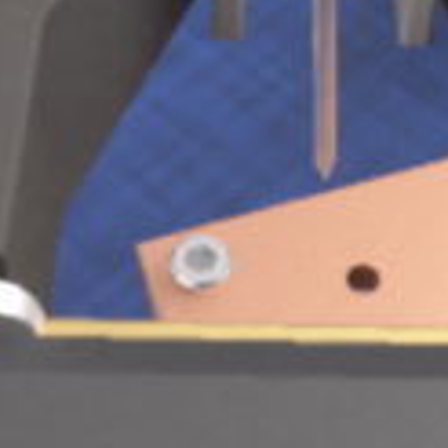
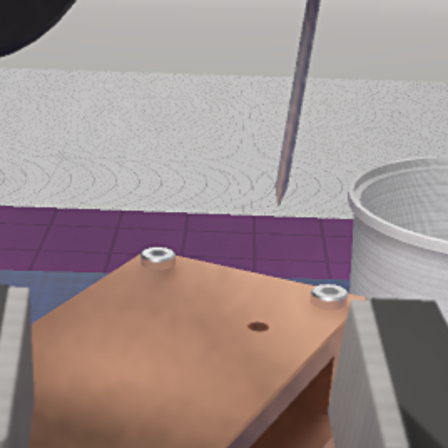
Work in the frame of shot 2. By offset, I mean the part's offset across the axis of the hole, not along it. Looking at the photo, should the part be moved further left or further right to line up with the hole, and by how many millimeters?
Further left, 2 mm

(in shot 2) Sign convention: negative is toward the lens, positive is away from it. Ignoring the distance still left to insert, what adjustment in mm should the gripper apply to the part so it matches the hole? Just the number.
-5

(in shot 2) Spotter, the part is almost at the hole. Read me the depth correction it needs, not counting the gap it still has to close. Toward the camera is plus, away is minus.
+5 mm

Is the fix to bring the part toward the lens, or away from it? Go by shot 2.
Toward the lens, 5 mm.

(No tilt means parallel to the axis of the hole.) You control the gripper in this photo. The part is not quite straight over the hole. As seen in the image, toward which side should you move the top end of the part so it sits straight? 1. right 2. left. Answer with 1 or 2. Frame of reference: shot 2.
2

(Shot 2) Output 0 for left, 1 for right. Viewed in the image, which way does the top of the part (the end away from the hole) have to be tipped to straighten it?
0

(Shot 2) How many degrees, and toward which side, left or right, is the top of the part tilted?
5 degrees, right
